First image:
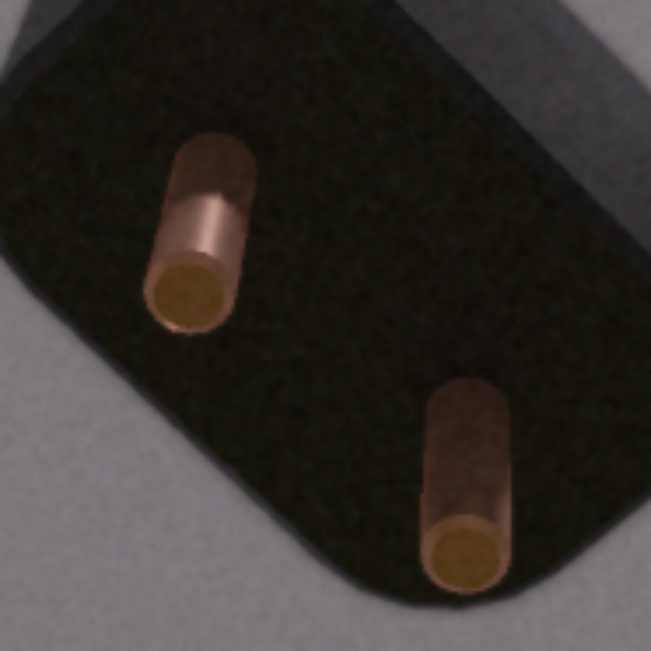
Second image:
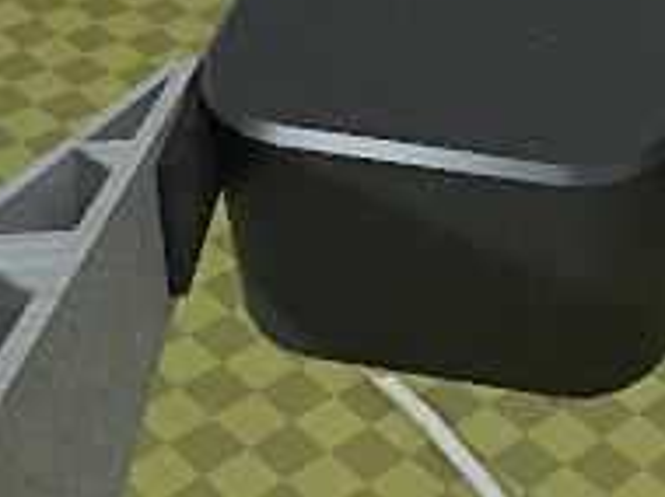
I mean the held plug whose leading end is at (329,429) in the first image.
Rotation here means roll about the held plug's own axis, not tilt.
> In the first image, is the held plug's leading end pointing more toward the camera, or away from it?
Toward

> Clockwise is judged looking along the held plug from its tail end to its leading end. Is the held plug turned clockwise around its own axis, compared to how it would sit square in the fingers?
Yes

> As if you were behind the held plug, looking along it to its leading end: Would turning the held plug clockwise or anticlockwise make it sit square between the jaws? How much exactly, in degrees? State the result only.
16 deg anticlockwise
